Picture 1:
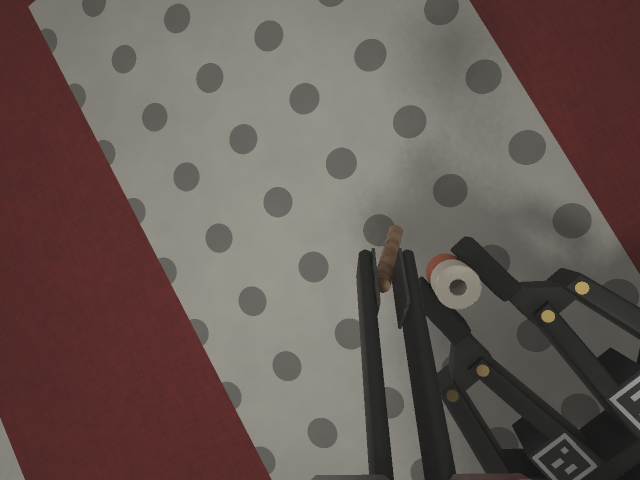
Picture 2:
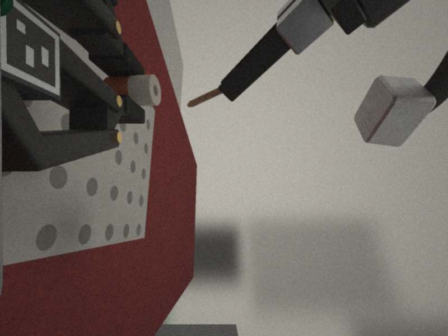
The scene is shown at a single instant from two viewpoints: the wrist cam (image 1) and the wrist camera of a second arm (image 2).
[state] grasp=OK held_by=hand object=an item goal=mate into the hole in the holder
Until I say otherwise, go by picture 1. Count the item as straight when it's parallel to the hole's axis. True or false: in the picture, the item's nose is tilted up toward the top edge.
True

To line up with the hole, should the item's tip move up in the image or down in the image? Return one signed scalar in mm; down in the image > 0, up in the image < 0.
+22.1

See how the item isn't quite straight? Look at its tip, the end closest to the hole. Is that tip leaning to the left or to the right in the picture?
Right

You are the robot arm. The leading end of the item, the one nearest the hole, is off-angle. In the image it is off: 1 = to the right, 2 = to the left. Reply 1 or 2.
1

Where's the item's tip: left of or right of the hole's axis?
left

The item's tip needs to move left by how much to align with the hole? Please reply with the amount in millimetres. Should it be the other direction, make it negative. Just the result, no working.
-22.6

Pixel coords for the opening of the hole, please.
[458, 287]

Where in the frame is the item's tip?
[396, 227]

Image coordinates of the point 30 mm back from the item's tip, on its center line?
[384, 275]

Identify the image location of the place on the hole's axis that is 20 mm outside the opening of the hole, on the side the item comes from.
[472, 304]

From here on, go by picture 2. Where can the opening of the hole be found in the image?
[155, 90]

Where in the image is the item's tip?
[187, 105]

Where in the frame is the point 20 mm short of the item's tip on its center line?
[213, 93]

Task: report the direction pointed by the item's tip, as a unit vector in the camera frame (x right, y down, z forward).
[-0.91, 0.35, 0.22]

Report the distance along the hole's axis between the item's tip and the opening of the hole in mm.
10.0 mm

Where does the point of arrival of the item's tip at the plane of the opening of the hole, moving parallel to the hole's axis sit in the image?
[173, 106]

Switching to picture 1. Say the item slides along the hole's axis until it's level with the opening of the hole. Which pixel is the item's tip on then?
[395, 225]

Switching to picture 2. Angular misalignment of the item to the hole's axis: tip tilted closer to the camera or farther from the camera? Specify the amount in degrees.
farther, 0.6°

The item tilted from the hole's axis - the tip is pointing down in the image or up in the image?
down

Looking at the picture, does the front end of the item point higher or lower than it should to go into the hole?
lower
